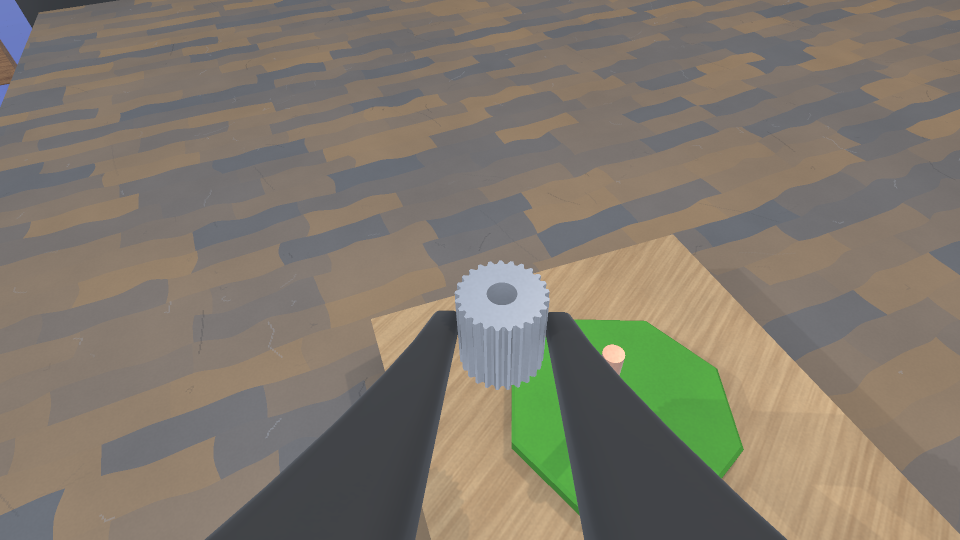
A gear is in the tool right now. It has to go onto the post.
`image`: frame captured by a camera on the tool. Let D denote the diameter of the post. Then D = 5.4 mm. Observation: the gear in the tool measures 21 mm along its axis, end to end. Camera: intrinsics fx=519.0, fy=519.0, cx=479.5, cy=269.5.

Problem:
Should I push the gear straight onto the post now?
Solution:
Not yet. Move the gear 26.5 mm right and 7.3 mm farther from the camera. Then slide it straight on.
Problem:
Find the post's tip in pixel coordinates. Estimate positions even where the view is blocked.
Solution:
(613, 353)
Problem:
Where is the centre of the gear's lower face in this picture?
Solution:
(501, 353)
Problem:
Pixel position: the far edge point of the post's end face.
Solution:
(614, 344)
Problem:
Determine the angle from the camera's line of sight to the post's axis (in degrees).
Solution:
38°
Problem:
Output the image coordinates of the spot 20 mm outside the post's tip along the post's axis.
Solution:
(628, 298)
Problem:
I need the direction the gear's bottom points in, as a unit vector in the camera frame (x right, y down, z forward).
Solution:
[0.02, 0.71, 0.71]
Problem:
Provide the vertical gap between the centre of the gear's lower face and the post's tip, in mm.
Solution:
2.5 mm
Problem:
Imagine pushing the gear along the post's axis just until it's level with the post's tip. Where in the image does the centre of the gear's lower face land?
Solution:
(501, 359)
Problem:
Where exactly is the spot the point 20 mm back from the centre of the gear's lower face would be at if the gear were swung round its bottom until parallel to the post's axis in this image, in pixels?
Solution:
(501, 298)
